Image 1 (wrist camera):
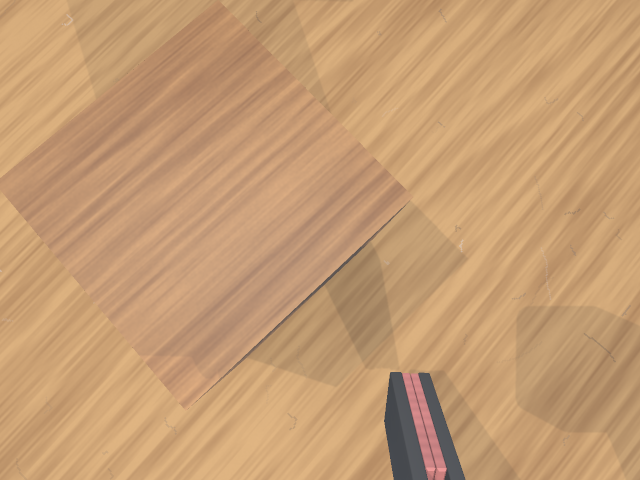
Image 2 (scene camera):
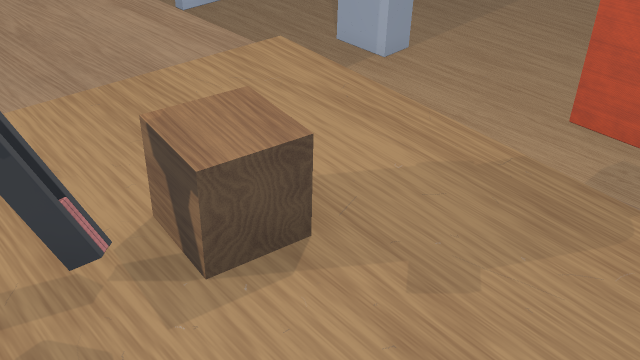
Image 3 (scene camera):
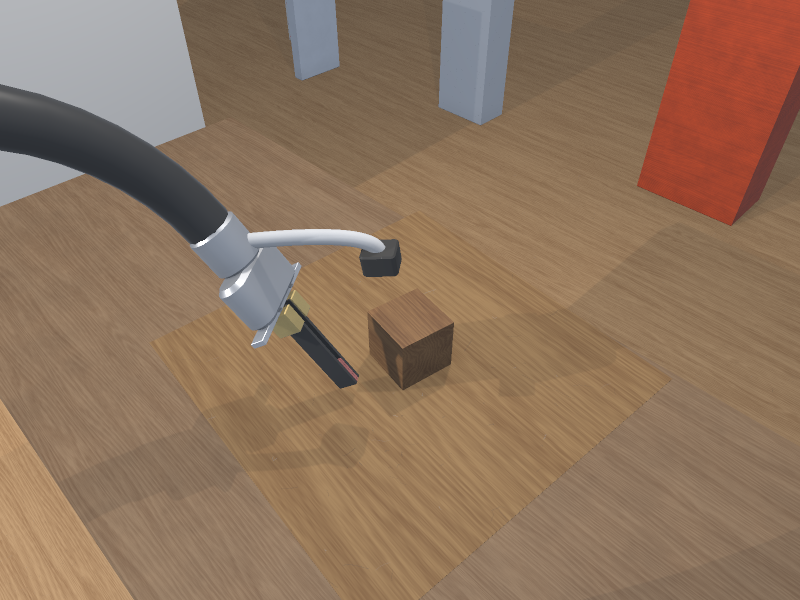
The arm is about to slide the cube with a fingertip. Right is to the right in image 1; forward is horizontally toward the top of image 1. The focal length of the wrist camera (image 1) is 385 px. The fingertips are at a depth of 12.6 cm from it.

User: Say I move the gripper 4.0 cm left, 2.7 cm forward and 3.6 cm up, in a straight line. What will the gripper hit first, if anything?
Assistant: The cube

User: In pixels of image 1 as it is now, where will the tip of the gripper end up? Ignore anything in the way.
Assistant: (269, 324)
